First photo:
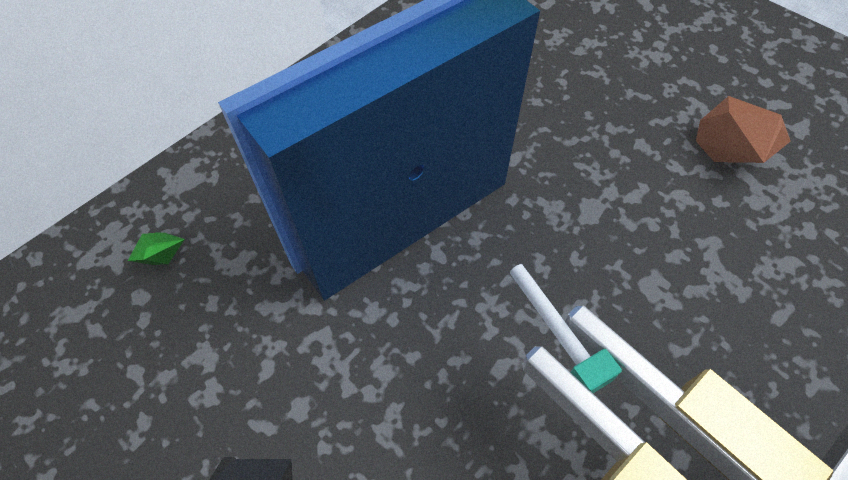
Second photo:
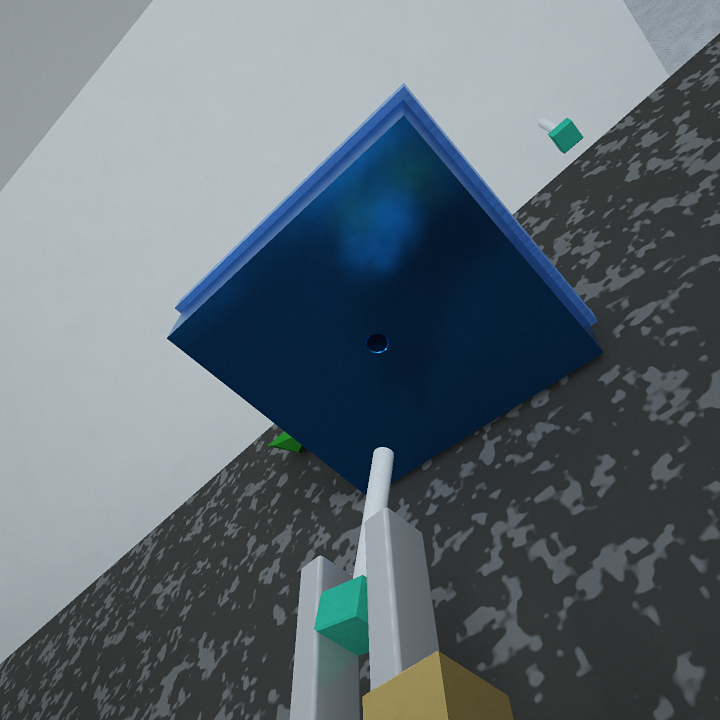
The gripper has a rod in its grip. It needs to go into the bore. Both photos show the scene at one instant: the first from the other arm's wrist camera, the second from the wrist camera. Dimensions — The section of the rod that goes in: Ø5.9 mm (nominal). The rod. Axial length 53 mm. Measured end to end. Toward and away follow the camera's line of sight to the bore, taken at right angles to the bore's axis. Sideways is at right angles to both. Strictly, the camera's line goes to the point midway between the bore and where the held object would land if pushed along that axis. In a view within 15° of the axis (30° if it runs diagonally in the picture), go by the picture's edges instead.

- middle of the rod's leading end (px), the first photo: [516, 269]
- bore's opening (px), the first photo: [416, 172]
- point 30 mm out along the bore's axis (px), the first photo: [460, 219]
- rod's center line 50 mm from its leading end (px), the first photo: [597, 379]
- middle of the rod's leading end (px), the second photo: [383, 454]
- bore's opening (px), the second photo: [377, 343]
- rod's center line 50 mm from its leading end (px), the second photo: [358, 625]
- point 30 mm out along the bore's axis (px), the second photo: [374, 393]
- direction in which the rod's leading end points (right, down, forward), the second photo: [0.14, -0.63, 0.76]
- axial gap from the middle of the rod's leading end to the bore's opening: 60 mm
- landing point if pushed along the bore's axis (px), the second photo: [386, 340]
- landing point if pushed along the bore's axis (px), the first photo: [423, 170]
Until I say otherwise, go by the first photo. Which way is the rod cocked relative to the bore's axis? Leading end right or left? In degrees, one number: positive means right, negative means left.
+6.7
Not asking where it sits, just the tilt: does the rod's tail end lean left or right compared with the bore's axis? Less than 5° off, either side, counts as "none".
left
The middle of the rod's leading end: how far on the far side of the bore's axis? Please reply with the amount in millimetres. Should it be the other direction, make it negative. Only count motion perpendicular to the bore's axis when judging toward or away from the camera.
+3
